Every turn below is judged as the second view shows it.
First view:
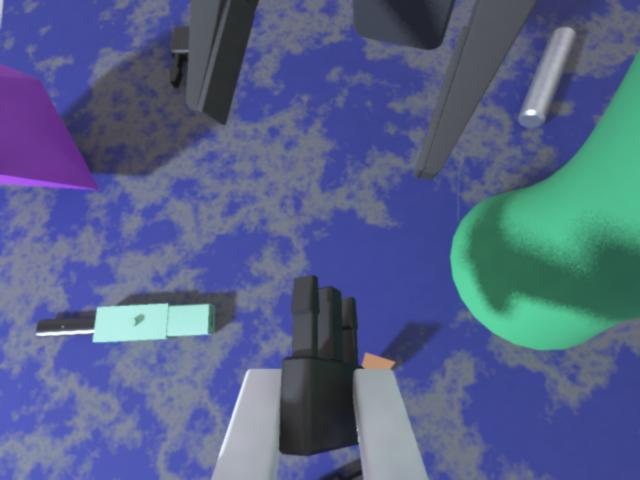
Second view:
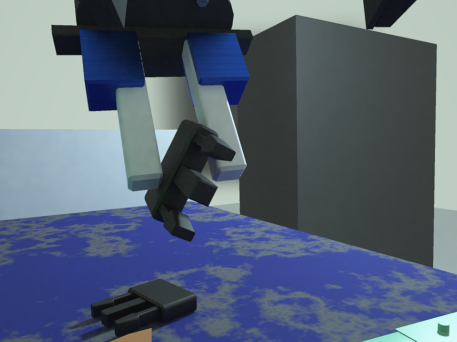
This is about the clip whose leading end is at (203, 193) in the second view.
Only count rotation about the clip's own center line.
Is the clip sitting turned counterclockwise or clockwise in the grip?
Clockwise
